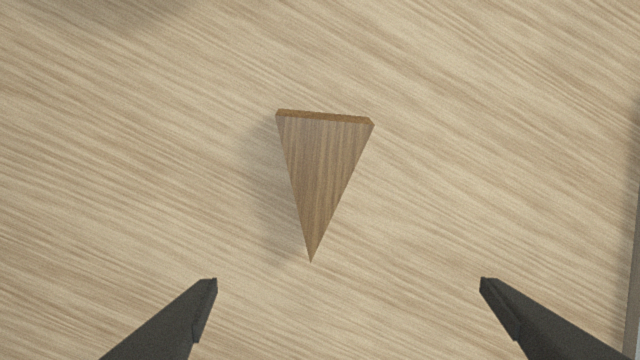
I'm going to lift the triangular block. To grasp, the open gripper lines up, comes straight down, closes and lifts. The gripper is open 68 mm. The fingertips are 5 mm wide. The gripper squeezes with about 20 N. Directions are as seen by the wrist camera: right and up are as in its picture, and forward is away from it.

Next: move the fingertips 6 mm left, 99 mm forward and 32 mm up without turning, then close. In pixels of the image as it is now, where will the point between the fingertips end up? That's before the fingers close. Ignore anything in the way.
[323, 170]

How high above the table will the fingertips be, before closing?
20 mm

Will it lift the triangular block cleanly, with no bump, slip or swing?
Yes
